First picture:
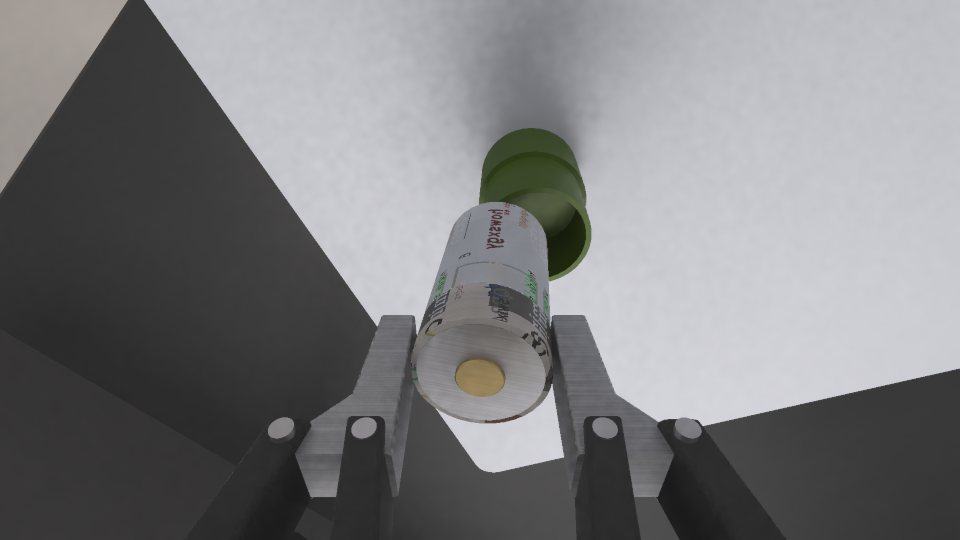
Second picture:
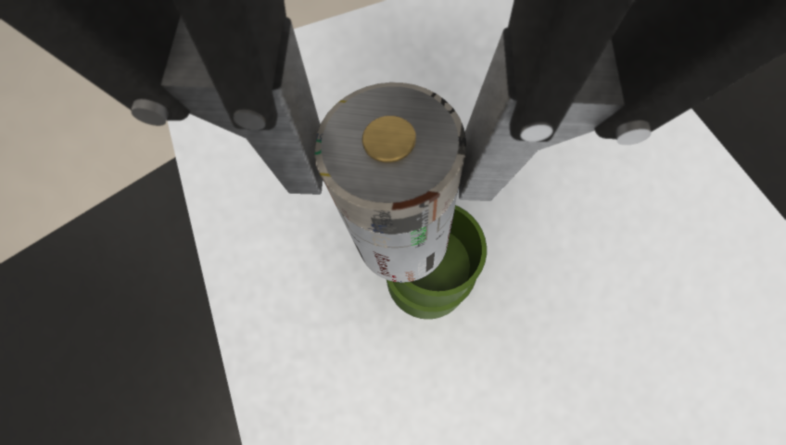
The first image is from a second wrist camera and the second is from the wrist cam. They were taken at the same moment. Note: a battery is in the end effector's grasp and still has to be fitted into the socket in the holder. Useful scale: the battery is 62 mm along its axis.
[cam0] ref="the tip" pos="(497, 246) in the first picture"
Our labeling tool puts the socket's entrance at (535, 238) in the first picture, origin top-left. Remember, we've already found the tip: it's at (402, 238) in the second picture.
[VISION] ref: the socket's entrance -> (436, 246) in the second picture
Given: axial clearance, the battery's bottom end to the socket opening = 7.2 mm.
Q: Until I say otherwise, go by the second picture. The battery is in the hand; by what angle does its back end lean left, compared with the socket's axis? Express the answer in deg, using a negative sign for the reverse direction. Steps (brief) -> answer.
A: Tip at (402, 238)
50 mm back along its center line: (392, 167)
If it were straight, that would be at (403, 172)
The difference has a component of 11.5 px left
At about 4.12 px/mm, that's 11.5 / 4.12 = 2.8 mm
Its back end leans asin(2.8 / 50) = 3° that way, so its tip points right
So: +3
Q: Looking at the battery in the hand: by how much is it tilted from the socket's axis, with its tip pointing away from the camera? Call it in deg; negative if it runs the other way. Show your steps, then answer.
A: If it were straight, the battery would be seen about 18° from end-on
It's seen about 20° from end-on
Its back end leans 20 - 18 = 2° away from the camera, so its tip points towards the camera
So: -2
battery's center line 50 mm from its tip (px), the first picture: (484, 344)
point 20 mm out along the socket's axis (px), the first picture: (539, 270)
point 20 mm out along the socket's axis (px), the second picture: (442, 228)
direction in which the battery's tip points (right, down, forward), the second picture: [0.07, 0.38, 0.92]
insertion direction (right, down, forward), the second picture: [0.02, 0.35, 0.94]
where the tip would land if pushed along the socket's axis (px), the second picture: (402, 244)
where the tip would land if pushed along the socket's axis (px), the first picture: (497, 236)
